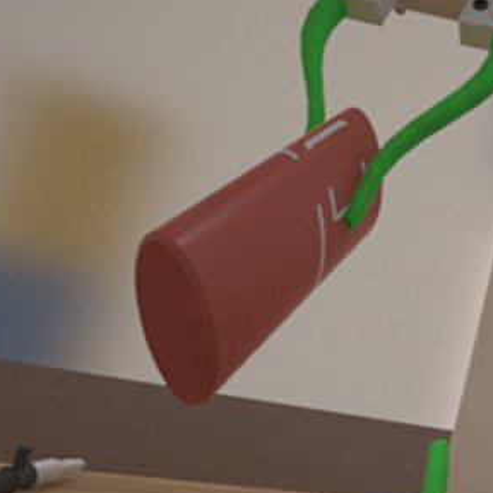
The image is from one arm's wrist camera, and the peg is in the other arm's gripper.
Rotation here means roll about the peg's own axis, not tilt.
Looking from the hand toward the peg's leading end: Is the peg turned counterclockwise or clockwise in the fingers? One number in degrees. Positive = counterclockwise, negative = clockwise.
-4
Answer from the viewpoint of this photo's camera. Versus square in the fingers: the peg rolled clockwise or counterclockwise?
Counterclockwise
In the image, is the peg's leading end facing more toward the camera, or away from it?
Toward
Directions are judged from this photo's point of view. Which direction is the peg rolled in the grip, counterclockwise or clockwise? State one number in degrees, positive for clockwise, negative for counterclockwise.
-4
